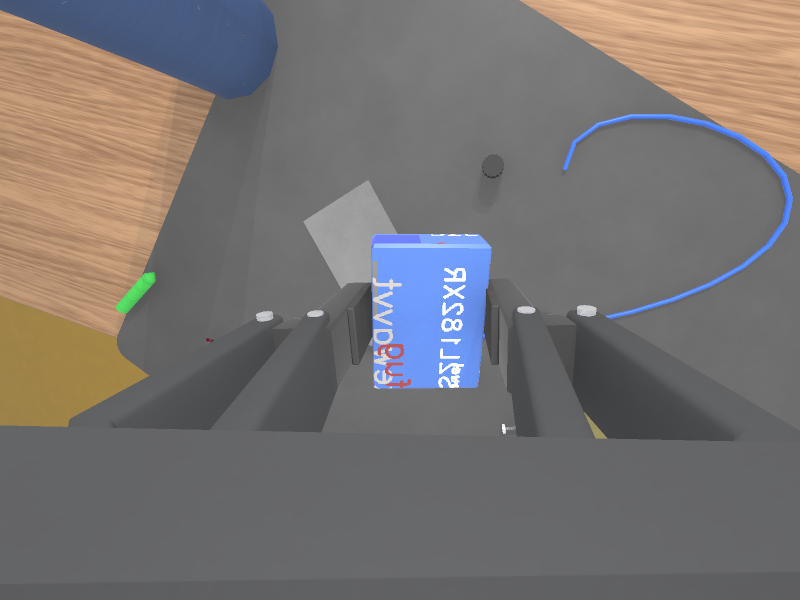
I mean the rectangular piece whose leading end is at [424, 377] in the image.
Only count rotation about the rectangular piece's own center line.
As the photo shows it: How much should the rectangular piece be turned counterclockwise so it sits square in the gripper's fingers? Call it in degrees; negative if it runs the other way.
-8

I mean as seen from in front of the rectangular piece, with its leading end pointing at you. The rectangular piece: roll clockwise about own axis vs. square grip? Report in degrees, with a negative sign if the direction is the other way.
8

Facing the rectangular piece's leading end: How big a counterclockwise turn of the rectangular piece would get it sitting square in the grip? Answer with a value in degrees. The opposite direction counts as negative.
8
